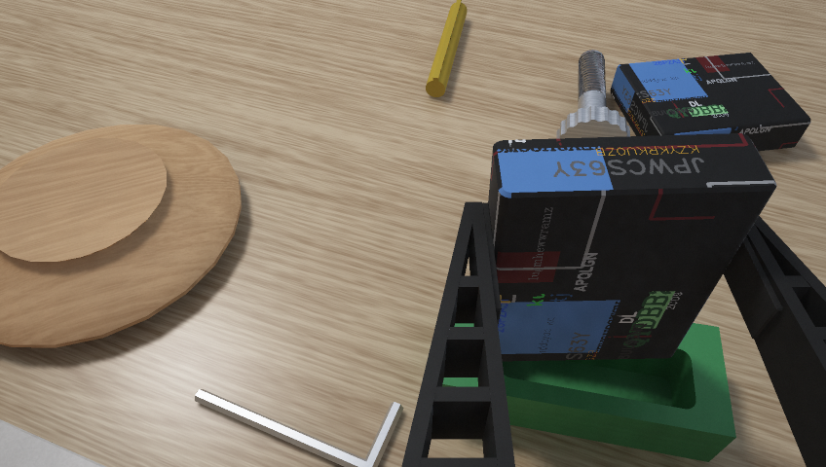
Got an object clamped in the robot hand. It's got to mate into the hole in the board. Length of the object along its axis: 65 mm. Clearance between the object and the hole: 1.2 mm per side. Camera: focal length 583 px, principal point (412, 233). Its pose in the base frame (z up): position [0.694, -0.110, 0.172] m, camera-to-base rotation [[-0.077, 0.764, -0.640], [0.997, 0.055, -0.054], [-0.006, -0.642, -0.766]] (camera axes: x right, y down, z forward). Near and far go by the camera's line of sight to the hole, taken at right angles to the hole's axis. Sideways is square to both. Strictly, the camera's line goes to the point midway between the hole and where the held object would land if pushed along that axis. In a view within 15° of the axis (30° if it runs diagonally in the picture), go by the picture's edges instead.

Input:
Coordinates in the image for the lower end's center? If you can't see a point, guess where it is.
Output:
(572, 334)
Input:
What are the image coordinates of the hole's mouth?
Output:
(595, 363)
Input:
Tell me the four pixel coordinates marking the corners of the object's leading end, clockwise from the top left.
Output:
(480, 314), (656, 310), (671, 357), (484, 360)
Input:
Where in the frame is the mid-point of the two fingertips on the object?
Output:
(600, 218)
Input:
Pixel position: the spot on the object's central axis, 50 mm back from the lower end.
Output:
(612, 214)
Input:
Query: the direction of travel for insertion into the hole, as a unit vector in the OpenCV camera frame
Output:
[0.01, 0.64, 0.77]
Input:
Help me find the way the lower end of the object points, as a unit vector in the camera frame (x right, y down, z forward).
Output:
[0.04, 0.65, 0.76]
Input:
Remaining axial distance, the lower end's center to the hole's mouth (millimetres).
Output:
10.1 mm
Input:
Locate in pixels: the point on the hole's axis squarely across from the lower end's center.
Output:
(604, 345)
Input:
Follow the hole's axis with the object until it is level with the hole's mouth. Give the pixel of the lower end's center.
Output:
(565, 352)
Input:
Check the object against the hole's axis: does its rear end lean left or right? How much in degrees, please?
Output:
left, 1.8°
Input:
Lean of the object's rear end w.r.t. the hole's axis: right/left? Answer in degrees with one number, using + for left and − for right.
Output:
1.8
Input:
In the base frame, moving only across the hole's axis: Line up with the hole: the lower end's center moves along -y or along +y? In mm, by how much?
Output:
+y, 8.4 mm
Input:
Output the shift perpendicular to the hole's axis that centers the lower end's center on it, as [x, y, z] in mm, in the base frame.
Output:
[2.8, 8.4, 0.0]
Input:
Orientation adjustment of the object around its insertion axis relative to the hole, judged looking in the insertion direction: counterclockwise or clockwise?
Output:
clockwise
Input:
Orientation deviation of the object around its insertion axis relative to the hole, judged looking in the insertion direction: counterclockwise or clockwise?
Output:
counterclockwise
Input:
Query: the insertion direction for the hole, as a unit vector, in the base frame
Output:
[0.00, 0.00, -1.00]
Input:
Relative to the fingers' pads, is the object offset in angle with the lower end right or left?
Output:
right
